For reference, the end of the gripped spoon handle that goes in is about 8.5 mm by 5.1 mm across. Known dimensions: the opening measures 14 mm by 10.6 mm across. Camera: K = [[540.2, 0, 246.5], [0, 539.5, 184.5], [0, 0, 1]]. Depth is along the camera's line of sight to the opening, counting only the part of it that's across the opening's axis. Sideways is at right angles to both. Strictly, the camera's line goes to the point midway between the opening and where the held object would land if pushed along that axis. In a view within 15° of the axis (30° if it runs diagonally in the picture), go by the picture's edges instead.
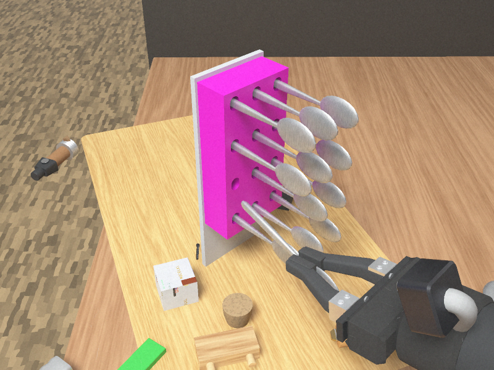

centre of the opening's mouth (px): [235, 184]
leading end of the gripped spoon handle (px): [242, 202]
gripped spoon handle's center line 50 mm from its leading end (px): [277, 237]
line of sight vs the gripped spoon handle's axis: 65°
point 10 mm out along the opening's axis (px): [242, 188]
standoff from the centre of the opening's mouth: 26 mm
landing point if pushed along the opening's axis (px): [223, 190]
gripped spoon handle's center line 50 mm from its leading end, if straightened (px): [280, 228]

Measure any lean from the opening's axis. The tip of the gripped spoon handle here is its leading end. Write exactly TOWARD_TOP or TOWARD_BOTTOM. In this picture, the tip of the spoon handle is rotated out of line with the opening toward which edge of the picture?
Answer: TOWARD_TOP

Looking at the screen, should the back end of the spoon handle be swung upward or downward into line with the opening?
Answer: upward

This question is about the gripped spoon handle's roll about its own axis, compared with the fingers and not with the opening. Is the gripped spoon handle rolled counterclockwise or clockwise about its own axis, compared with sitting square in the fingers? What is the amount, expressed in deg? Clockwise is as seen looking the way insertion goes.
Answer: Unclear from this view: somewhere between 28° clockwise and 18° counterclockwise. A closer look or another angle would help.

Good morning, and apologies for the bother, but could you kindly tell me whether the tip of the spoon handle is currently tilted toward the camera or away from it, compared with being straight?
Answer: Toward

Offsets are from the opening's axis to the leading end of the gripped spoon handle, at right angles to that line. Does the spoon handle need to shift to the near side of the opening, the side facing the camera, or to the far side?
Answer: far

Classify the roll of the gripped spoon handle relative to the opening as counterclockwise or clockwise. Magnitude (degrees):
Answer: Hard to tell from this view: probably between 8° clockwise and 38° counterclockwise. I'd look again from closer, or from another side.
